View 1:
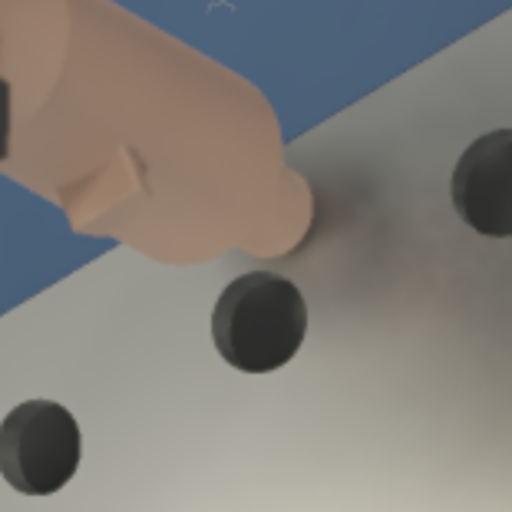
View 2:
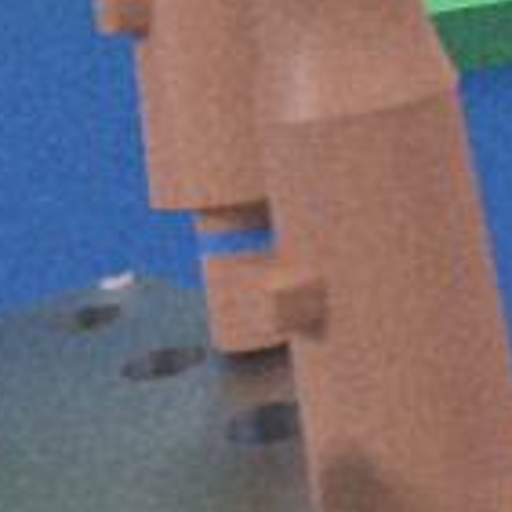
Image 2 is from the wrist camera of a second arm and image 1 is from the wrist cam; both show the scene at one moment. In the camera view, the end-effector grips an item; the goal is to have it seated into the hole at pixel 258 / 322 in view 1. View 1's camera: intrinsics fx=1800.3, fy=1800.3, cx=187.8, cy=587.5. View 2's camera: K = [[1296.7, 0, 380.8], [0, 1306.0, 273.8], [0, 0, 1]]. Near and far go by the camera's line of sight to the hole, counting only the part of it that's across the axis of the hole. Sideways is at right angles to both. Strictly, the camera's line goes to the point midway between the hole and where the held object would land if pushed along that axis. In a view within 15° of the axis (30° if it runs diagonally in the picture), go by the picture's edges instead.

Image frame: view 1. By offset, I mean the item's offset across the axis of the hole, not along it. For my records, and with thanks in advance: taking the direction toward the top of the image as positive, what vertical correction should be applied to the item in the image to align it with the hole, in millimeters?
-10 mm

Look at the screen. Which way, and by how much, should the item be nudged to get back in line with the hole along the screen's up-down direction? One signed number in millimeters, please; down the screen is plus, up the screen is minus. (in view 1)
+10 mm

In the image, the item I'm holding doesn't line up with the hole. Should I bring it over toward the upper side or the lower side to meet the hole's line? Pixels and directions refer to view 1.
lower

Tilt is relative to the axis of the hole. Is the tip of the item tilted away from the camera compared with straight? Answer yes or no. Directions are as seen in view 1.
no

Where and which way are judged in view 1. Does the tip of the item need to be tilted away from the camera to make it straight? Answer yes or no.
yes
